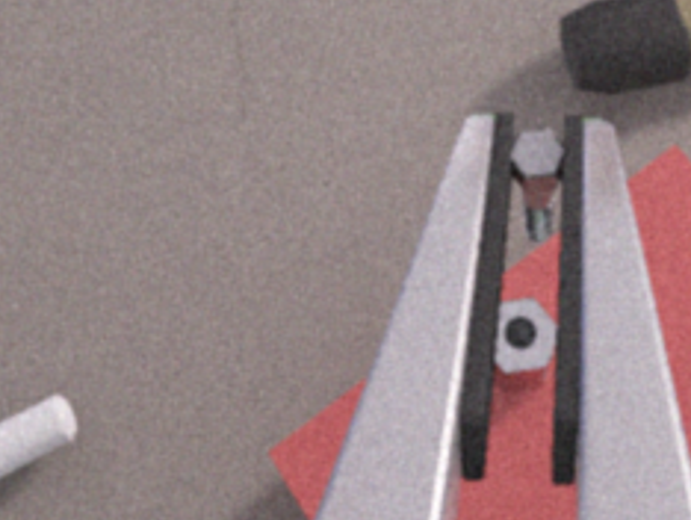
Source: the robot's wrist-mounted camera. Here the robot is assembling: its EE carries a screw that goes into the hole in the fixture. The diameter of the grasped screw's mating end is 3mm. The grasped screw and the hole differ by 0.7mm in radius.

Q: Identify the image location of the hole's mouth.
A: (520, 332)

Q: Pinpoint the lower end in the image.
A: (538, 230)

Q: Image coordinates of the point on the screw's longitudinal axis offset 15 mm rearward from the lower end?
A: (537, 161)

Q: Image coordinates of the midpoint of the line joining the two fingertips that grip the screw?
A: (538, 141)

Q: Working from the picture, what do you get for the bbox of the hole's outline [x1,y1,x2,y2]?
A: [503, 316, 537, 349]

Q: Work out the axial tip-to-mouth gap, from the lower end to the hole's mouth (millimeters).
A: 41.2 mm

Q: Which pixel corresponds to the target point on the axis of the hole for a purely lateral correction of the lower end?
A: (540, 199)

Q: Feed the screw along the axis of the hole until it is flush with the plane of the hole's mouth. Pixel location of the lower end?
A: (519, 358)

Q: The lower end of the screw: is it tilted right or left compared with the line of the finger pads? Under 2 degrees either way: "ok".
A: ok

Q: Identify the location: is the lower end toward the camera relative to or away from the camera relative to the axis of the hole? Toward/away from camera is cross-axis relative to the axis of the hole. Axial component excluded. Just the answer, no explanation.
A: toward

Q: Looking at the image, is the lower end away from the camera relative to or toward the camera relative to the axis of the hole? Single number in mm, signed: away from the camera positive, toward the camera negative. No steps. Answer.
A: -3.3

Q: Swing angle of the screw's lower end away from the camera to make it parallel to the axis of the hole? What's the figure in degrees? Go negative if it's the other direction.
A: -1
